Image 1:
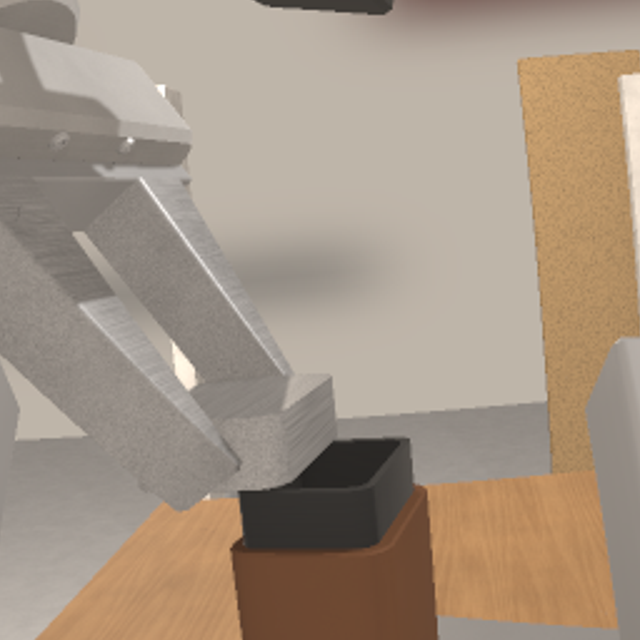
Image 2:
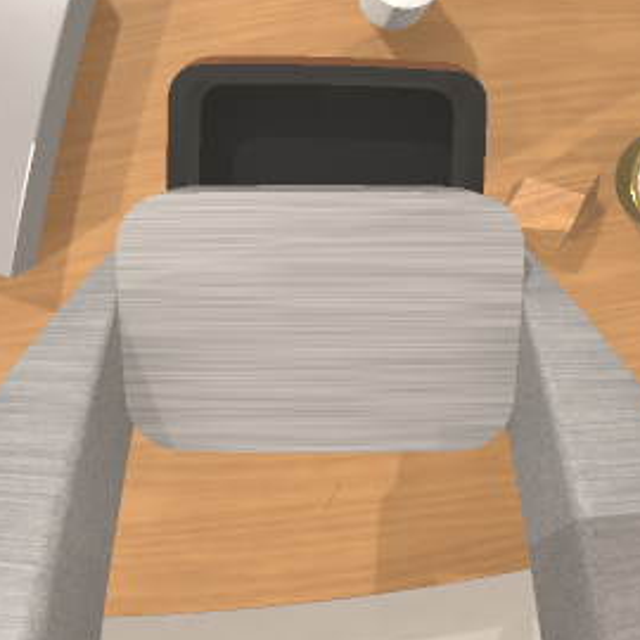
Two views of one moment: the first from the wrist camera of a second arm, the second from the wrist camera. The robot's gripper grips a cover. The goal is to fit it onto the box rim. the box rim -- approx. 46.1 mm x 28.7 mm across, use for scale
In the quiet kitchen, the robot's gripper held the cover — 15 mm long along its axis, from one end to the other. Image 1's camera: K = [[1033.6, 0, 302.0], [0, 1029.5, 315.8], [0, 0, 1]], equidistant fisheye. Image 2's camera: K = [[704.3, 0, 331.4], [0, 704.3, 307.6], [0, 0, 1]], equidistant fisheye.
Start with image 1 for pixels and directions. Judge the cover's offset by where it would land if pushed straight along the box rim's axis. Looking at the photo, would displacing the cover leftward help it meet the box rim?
No
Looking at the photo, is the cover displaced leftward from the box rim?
Yes
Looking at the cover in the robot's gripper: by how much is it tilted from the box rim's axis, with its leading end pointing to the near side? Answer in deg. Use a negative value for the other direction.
0
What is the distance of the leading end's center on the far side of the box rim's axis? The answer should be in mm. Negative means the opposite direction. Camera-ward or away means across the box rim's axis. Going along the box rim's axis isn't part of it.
7.0
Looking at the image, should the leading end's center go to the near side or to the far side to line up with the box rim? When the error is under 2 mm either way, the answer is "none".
Near side
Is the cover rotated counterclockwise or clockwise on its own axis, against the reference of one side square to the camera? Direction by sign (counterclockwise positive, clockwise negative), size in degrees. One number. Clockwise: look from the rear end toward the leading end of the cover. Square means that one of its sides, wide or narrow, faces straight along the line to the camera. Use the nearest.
-20
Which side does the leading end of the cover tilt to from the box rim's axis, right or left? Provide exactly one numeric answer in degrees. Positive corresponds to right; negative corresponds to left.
0
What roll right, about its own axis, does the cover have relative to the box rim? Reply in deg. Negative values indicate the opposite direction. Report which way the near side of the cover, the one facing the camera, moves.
1
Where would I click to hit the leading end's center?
(244, 460)
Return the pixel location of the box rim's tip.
(329, 463)
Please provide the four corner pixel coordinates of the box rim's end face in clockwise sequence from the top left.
(231, 493), (297, 440), (413, 436), (369, 490)
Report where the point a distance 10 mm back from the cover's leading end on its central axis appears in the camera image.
(239, 417)
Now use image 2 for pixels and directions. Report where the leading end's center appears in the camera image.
(319, 302)
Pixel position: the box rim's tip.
(326, 164)
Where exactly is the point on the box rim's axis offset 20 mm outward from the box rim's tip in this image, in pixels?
(328, 167)
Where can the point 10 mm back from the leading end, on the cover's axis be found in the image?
(319, 319)
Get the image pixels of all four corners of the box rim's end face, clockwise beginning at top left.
(169, 65), (488, 73), (479, 267), (168, 260)
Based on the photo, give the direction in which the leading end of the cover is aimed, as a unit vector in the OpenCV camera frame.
[-0.02, -0.23, 0.97]
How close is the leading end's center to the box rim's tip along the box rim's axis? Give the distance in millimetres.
1.0 mm
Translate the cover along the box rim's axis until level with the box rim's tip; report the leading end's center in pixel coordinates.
(319, 301)
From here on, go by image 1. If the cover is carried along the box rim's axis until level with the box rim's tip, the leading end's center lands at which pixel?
(244, 464)
